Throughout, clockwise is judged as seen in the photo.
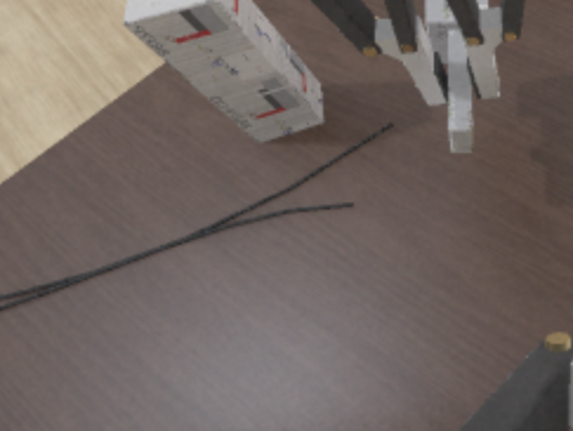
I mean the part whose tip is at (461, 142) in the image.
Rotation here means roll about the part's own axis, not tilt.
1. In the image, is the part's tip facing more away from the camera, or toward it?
Toward
